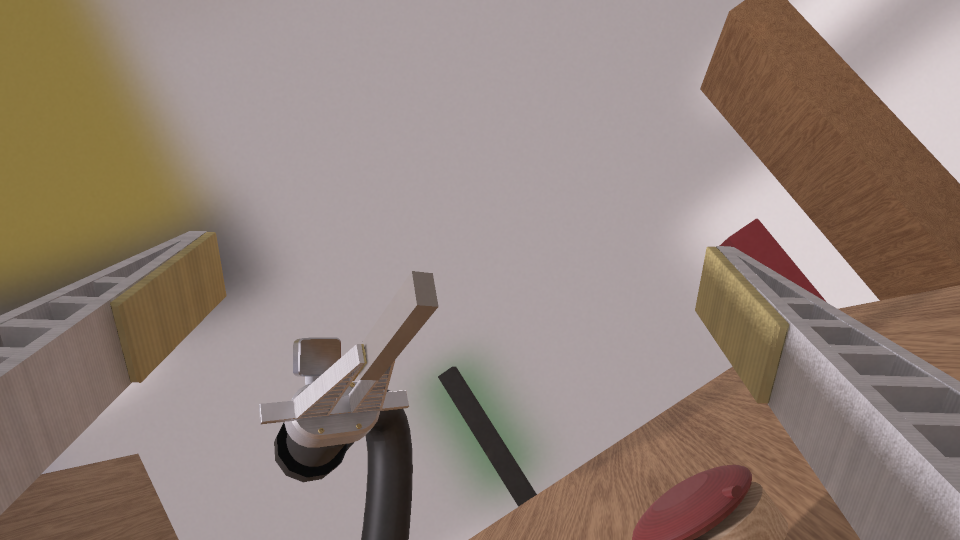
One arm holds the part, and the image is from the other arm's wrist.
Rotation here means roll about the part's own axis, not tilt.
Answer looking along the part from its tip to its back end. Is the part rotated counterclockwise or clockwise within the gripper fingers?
Clockwise
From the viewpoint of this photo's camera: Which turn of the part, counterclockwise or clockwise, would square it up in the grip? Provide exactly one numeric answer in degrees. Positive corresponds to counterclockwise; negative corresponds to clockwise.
5
